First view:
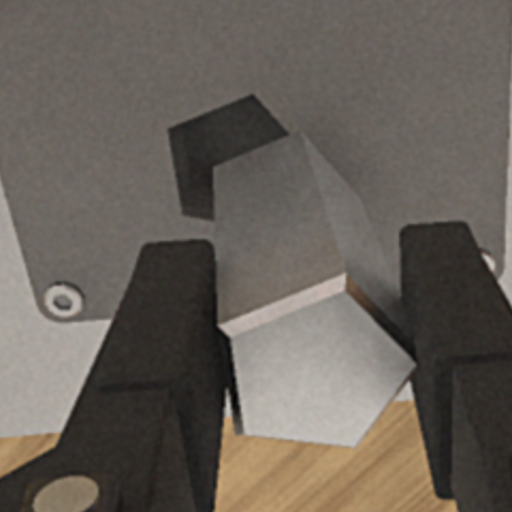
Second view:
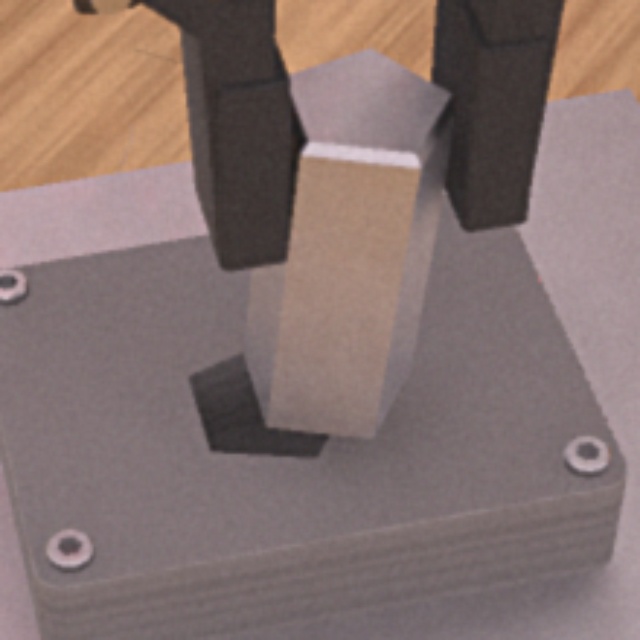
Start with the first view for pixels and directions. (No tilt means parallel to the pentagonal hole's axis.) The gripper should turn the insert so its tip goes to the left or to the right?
So the tip goes to the right.
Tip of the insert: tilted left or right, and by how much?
Left by 5°
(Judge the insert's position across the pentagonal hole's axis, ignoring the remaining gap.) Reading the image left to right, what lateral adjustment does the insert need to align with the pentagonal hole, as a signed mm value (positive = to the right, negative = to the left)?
-7.6 mm
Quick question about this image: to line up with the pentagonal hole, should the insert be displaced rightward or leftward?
It should be displaced leftward.
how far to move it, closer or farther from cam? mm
closer, 2.9 mm
